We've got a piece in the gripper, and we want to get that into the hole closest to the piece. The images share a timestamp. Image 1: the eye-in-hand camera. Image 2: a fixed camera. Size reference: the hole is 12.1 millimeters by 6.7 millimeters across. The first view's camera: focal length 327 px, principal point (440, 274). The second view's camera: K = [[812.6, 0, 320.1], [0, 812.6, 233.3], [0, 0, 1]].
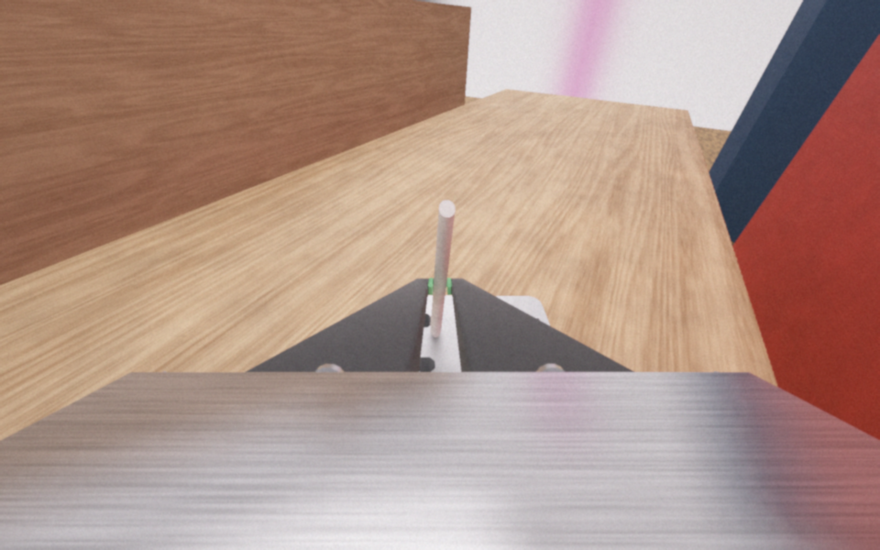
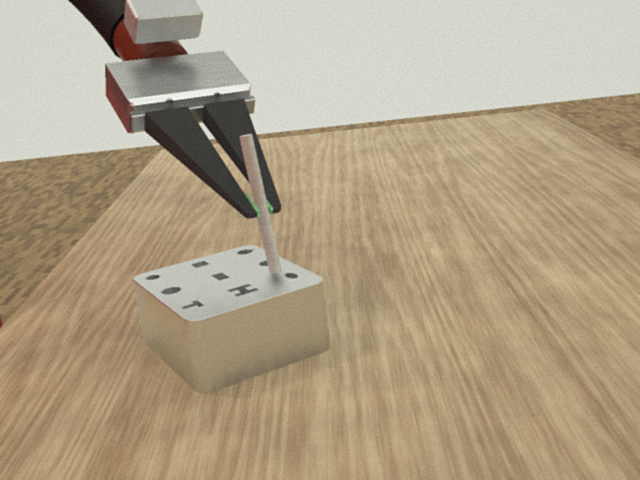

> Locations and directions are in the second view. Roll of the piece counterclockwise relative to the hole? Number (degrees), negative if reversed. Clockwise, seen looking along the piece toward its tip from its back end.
-2
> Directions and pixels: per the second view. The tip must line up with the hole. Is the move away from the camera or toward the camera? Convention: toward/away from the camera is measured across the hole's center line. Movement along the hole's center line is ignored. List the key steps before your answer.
The second view: tip at (275, 271), hole at (291, 275)
The first view: tip at (435, 328), hole at (425, 320)
Let g be the gap along the axis, d the offset away from the second view's camera, and s the offset to the right in the second view
s ≈ -9.0 mm
In the second view it looks 3.9 mm out along the axis: 0.94 g + 0.34 d = 3.9
In the first view it looks -4.7 mm out along the axis: 0.69 g - 0.65 d + 0.31 s = -4.7
Solving: g = 2.2 mm, d = 5.3 mm
=> Toward
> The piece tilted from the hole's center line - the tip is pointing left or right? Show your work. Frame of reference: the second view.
Tip at (275, 271)
50 mm back along its center line: (257, 190)
If it were straight, that would be at (265, 190)
The difference has a component of 7.4 px left
At about 1.71 px/mm, that's 7.4 / 1.71 = 4.3 mm
Its back end leans asin(4.3 / 50) = 5° that way, so its tip points right
=> Right
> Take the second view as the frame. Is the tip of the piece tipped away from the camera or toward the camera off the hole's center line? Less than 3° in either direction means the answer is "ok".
Toward
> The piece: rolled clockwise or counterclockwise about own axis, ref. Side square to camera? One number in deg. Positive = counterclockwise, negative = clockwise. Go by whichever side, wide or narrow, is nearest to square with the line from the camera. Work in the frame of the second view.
+22
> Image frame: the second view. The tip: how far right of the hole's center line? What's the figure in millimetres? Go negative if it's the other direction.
-9.0
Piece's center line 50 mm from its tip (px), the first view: (441, 267)
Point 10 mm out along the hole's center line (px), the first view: (425, 308)
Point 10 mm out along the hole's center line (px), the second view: (289, 259)
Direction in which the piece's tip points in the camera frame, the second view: [0.20, 0.96, 0.18]
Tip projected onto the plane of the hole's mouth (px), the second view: (275, 274)
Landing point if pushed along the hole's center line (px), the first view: (435, 331)
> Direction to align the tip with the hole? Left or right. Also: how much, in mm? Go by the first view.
Left, 6.0 mm
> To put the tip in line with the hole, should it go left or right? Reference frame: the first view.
Left
